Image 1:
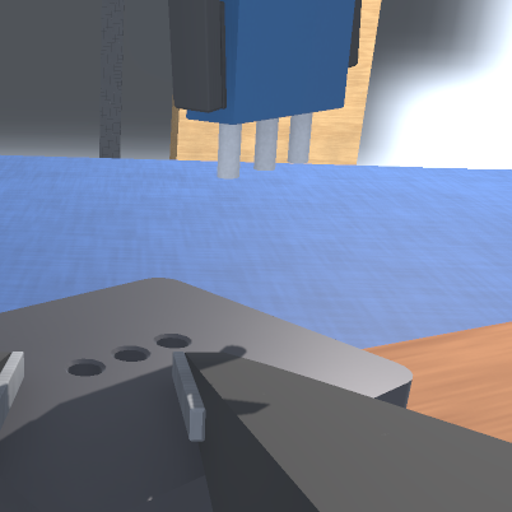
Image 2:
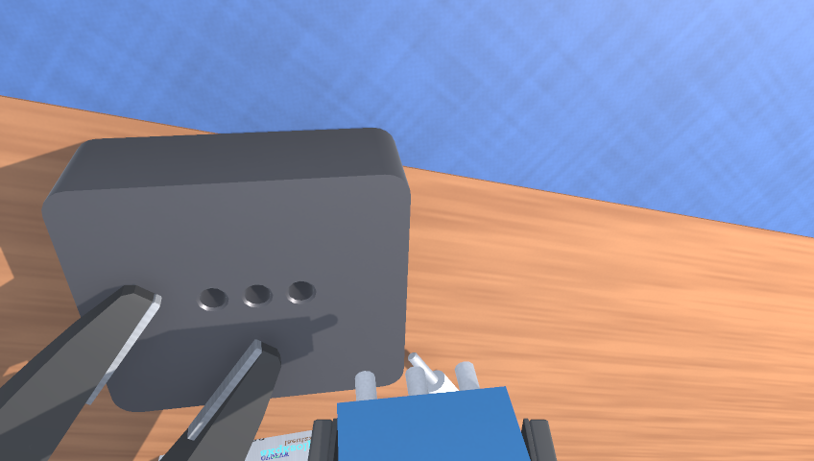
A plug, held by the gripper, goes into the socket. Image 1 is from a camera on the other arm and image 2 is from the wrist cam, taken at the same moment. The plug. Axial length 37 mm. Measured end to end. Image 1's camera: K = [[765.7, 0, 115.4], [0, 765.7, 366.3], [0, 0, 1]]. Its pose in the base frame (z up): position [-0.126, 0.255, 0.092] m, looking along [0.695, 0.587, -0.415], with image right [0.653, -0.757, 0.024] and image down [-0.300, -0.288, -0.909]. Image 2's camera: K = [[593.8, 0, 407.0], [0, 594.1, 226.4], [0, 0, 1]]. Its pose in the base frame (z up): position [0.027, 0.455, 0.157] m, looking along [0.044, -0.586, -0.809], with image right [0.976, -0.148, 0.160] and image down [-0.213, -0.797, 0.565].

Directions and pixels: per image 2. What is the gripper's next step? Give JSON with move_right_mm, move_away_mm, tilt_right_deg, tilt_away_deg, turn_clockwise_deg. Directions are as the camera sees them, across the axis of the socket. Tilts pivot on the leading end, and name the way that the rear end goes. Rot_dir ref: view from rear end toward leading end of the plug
{"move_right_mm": -38.6, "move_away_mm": 1.0, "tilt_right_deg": 2, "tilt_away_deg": 1, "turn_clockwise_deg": 2}

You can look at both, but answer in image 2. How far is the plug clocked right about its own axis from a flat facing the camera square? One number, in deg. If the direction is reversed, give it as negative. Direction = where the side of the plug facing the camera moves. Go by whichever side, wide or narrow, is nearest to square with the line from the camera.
7
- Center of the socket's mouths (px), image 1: (130, 353)
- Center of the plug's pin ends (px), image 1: (264, 168)
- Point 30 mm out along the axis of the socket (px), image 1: (135, 212)
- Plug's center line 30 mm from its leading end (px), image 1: (273, 21)
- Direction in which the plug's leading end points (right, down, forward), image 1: [0.02, 0.90, 0.43]
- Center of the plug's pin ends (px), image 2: (415, 373)
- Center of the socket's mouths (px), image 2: (257, 296)
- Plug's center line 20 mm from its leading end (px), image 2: (427, 444)
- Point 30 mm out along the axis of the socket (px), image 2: (251, 379)
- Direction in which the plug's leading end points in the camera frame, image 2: [-0.12, -0.55, 0.82]
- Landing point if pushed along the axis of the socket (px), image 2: (394, 280)
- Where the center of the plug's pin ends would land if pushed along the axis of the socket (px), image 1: (249, 314)

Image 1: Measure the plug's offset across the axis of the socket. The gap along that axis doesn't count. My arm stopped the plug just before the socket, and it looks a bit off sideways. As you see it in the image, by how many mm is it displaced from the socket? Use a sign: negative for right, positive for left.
-25.9 mm

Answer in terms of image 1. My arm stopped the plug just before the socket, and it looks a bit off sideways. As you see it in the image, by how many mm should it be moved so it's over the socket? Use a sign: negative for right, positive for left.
+25.9 mm
